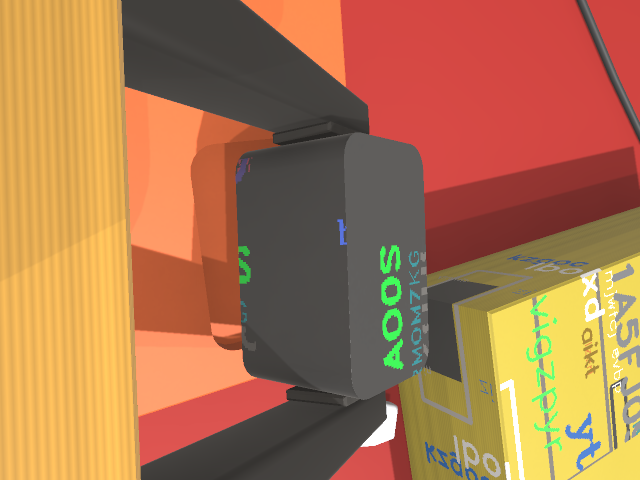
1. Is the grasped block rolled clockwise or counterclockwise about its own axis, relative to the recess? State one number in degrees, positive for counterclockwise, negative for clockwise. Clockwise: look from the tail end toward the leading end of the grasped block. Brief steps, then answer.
Across its leading end, its midline runs from (283, 155) to (291, 366)
Matched to the recess, that would run from (271, 155) to (302, 361)
So it's rolled about 10° clockwise
=> -10
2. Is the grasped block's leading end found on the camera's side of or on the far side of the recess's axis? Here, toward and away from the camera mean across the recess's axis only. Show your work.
Leading end at (287, 261), recess at (264, 244)
Gap along the axis ≈ 9.6 mm
Pushed straight in, it lands at (266, 253)
Its miss has a component of 4.9 px away from the camera
Scale that way ≈ 4.46 px/mm
Offset = 4.9 / 4.46 = 1.1 mm
=> Far side
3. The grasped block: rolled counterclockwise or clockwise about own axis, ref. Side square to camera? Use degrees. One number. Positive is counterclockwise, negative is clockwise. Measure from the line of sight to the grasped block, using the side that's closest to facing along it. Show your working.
Across its leading end, its midline runs from (283, 155) to (291, 366)
Square to the camera, that would run from (288, 156) to (286, 368)
So it's rolled about 4° counterclockwise
=> 4
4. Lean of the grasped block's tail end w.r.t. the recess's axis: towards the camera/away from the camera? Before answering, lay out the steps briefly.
Leading end at (287, 261)
20 mm back along its center line: (379, 262)
If it were straight, that would be at (345, 284)
The difference has a component of 30.4 px away from the camera
At about 5.08 px/mm, that's 30.4 / 5.08 = 6.0 mm
Its tail end leans asin(6.0 / 20) = 17° that way, so its leading end points towards the camera
=> Away
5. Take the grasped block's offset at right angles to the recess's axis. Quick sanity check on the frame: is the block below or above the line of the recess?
Below
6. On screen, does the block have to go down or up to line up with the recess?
Up
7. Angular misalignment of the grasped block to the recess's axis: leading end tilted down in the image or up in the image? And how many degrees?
16° down
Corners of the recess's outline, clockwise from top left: (186, 146), (312, 134), (328, 323), (215, 356)
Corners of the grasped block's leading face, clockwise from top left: (234, 148), (323, 161), (330, 353), (243, 383)
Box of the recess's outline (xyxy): [186, 134, 328, 356]
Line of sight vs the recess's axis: 26°
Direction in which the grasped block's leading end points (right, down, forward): [-0.78, 0.02, 0.62]
